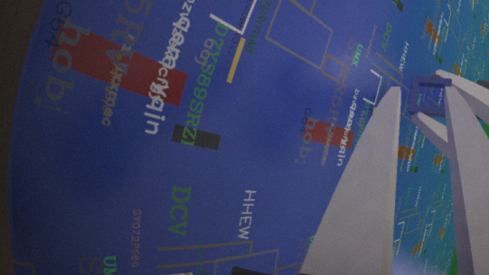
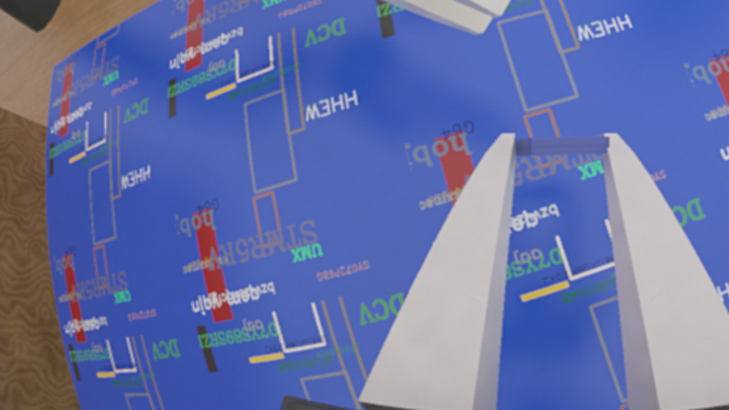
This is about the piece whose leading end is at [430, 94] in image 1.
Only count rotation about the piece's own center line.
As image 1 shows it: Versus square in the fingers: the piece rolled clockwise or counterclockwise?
Counterclockwise

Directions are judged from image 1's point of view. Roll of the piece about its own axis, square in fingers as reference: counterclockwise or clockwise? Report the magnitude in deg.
15° counterclockwise

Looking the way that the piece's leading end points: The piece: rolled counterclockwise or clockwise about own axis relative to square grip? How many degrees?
15° clockwise

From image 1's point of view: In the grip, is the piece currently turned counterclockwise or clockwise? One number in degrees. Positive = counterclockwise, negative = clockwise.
15
